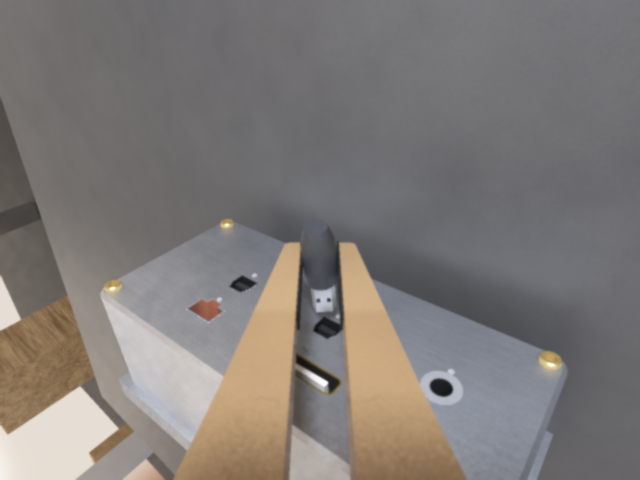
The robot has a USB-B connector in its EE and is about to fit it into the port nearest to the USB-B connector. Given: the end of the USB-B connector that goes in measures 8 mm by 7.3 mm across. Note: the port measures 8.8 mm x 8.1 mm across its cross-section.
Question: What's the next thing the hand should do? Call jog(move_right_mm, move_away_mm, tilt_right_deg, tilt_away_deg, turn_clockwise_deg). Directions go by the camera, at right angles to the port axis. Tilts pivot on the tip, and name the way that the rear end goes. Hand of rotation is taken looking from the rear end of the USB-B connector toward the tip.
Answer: jog(0.5, -5.3, 3, 4, 38)
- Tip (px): (324, 304)
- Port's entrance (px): (327, 328)
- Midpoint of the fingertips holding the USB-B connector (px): (320, 249)
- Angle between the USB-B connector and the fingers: 86.0 deg
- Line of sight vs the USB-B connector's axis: 45.0 deg
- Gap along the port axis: 6.1 mm
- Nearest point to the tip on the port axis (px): (326, 315)
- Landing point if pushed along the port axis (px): (325, 317)
